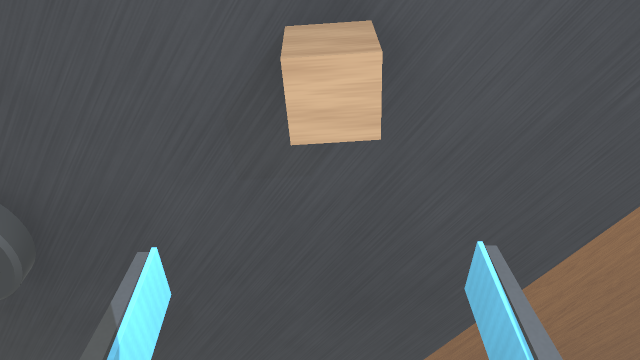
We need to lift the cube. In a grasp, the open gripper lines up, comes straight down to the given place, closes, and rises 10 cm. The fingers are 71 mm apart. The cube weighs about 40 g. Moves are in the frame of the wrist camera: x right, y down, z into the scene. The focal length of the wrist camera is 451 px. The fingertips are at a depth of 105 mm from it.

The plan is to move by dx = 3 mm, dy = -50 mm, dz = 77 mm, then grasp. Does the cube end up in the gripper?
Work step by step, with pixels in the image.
Open fingertips: (237, 107) and (413, 104)
Their height above the table: 49 mm
Way in: clear.
Between the pads: nothing. They close 9 mm short of it.
Answer: No.

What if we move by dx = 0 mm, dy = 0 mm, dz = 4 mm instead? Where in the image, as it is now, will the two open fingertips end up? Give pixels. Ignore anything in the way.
(170, 267) and (464, 262)

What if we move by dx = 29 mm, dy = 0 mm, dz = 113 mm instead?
(306, 223) and (453, 221)

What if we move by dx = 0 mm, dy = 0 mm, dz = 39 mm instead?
(206, 246) and (429, 242)
